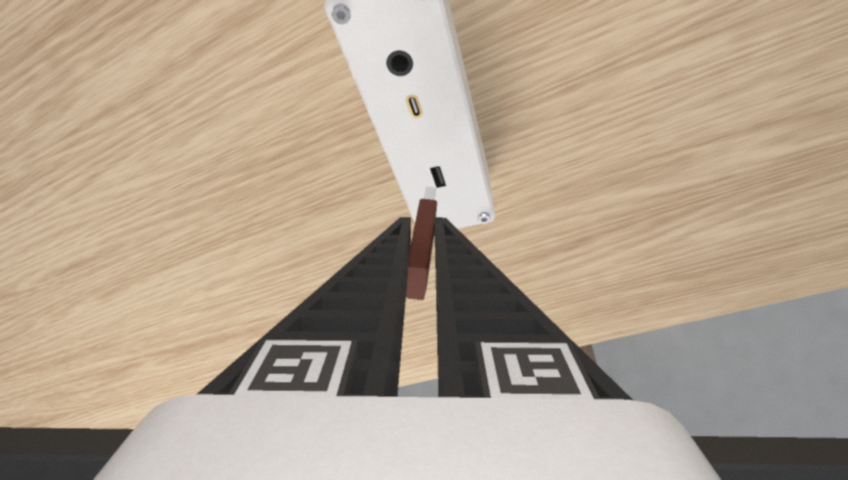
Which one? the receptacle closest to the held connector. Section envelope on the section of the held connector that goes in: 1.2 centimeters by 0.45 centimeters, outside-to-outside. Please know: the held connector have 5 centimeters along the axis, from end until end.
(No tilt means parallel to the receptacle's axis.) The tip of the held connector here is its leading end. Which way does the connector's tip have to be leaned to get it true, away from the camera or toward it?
Toward
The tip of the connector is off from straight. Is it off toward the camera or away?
away
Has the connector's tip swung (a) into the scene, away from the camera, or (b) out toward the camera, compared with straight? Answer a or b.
a
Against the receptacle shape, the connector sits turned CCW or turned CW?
CW
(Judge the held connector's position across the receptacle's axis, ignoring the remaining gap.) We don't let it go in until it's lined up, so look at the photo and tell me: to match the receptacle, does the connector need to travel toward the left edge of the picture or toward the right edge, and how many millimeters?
Toward the right edge, 3.5 mm
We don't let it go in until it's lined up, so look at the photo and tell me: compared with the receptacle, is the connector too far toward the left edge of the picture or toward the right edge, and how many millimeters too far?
Toward the left edge, 3.5 mm
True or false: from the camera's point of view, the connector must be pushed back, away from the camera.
True
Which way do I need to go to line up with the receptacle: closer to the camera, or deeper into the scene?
Deeper into the scene.
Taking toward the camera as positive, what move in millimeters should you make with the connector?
-4.8 mm
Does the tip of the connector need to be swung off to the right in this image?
No.
